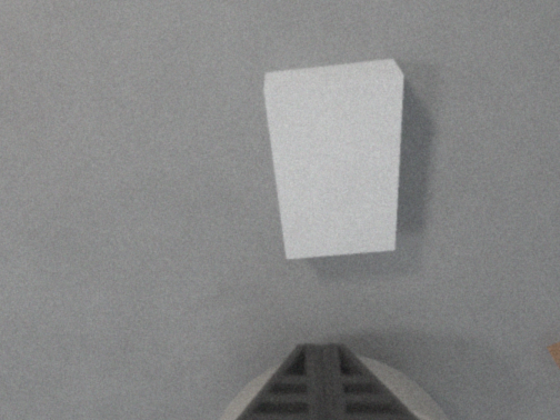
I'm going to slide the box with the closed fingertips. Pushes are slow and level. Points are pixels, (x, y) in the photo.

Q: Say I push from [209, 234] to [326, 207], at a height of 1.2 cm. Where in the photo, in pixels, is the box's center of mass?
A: [334, 168]

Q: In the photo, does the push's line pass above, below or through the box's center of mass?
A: Below it

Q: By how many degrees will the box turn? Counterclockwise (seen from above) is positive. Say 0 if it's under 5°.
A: 27
